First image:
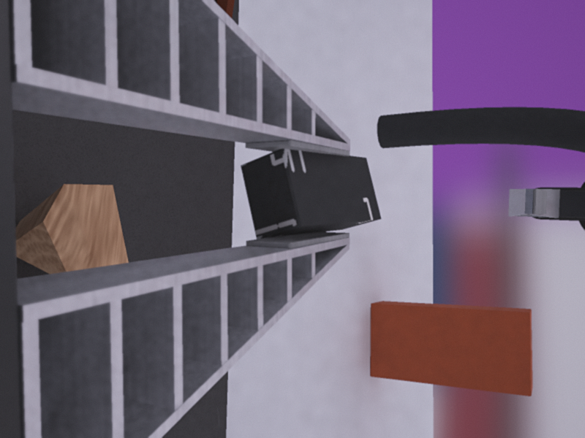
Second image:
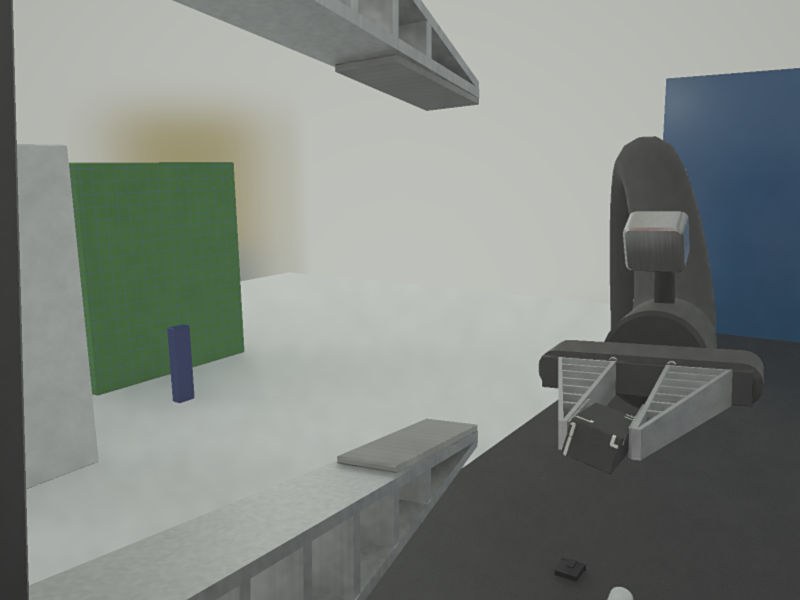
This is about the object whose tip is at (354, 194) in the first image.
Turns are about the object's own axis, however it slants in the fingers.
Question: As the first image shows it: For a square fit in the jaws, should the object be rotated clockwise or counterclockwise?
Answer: Clockwise
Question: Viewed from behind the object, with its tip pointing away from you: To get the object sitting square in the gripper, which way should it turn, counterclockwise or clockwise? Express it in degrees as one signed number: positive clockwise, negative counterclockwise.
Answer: 15.5
